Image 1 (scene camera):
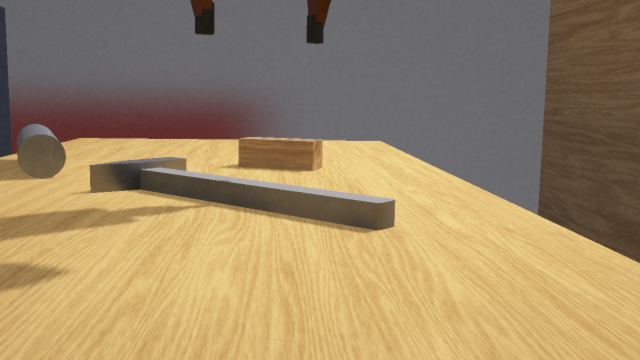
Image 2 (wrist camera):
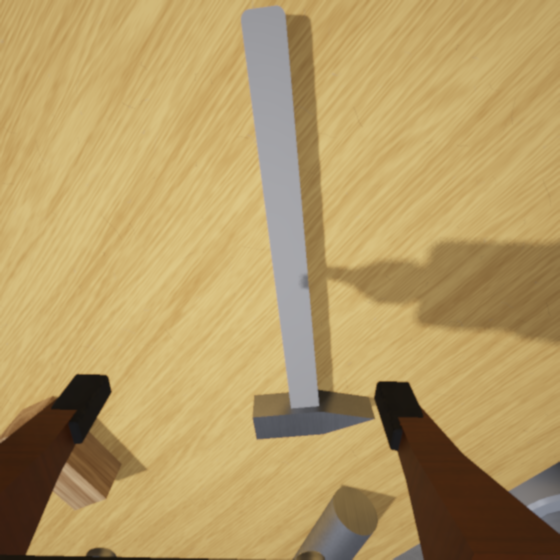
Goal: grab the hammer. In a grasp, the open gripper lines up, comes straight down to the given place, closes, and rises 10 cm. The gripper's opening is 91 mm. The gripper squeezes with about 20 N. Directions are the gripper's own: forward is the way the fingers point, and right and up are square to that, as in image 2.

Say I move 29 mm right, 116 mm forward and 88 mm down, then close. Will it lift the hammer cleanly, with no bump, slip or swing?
Yes
